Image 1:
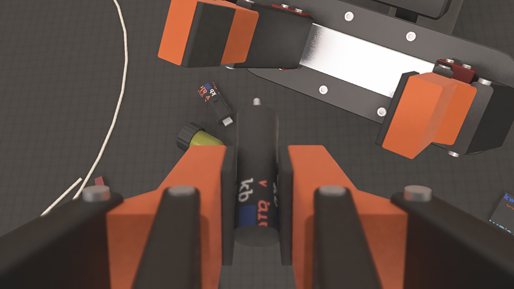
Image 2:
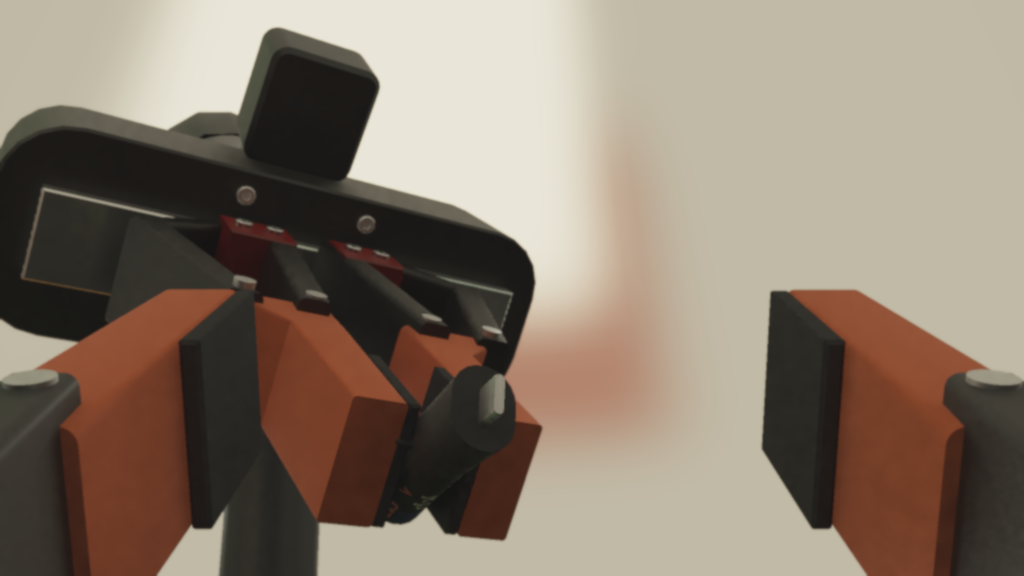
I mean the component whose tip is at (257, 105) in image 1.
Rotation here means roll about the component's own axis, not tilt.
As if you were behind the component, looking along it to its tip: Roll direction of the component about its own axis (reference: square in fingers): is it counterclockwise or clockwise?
counterclockwise

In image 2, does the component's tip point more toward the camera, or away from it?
toward
